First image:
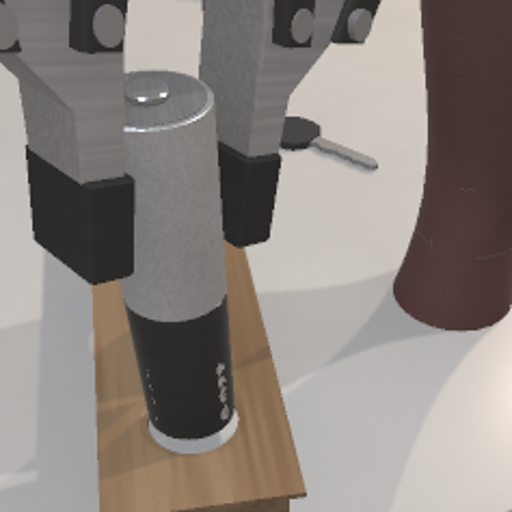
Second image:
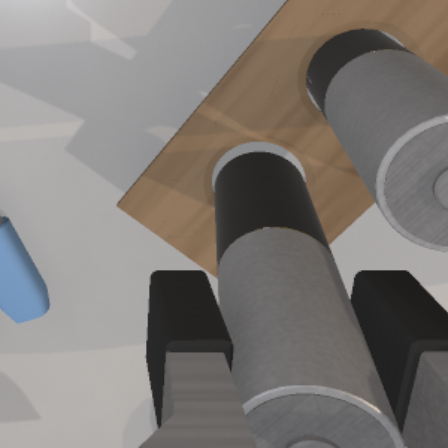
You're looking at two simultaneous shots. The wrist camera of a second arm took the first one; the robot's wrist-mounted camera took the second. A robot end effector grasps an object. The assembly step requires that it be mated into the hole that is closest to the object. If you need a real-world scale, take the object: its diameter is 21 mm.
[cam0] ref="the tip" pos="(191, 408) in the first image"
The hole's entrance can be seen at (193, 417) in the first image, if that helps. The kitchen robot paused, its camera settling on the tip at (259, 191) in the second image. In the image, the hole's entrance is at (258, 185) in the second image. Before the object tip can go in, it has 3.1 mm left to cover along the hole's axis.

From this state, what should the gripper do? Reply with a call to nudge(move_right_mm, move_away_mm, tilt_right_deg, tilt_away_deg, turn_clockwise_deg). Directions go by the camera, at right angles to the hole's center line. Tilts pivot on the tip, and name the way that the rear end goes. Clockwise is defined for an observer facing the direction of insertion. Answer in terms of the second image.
nudge(0.2, -0.1, 0, 0, 0)
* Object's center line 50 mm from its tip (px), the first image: (164, 214)
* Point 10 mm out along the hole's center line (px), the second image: (262, 204)
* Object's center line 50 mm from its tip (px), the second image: (289, 340)
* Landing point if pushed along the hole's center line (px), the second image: (257, 185)
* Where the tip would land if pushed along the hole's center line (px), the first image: (192, 417)
